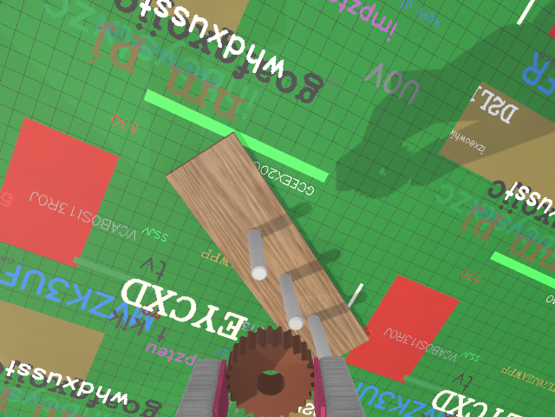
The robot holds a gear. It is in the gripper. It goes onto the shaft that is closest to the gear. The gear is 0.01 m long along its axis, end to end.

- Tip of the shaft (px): [259, 274]
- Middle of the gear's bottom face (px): [270, 363]
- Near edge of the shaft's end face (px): [258, 268]
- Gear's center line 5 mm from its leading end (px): [270, 373]
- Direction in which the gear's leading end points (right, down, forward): [-0.01, -0.28, 0.96]
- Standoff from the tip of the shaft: 5.93 cm
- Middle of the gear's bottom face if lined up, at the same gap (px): [272, 364]
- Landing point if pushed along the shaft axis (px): [258, 273]
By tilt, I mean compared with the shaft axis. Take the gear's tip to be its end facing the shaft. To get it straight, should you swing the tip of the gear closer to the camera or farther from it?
closer
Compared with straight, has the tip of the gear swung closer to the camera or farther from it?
farther
